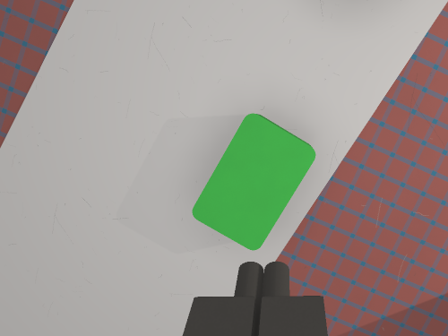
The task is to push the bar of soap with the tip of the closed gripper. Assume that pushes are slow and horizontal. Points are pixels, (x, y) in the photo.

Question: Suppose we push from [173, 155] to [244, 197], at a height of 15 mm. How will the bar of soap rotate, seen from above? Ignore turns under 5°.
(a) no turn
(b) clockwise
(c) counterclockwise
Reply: c
